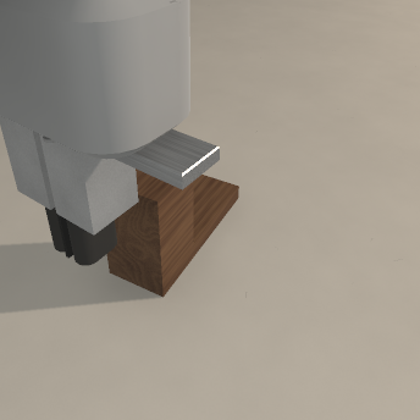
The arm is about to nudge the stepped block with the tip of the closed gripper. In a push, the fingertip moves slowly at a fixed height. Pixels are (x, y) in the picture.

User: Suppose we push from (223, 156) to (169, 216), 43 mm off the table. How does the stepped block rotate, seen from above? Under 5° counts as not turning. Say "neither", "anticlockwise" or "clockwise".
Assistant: clockwise
